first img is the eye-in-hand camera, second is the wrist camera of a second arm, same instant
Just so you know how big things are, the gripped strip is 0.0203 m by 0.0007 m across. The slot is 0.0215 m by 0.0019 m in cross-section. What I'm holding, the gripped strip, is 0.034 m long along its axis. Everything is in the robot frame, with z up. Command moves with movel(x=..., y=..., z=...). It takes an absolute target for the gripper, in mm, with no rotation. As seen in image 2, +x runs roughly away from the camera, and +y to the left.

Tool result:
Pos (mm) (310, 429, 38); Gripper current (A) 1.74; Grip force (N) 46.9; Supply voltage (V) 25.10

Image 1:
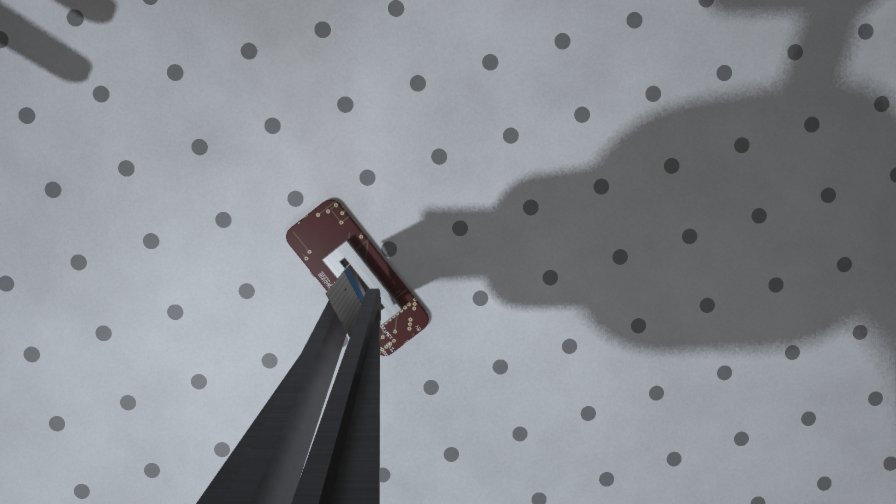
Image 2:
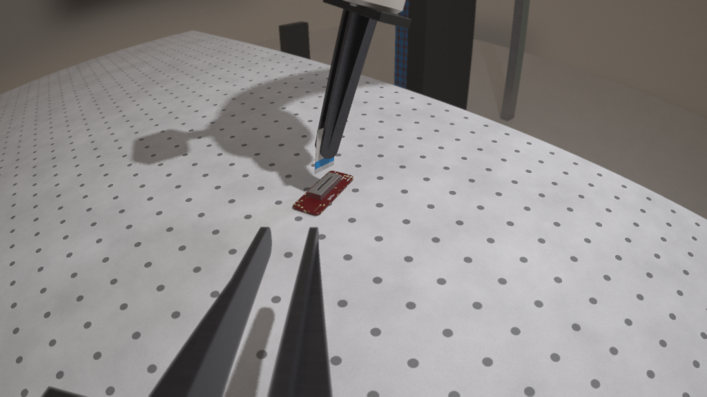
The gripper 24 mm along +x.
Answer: movel(x=334, y=429, z=38)
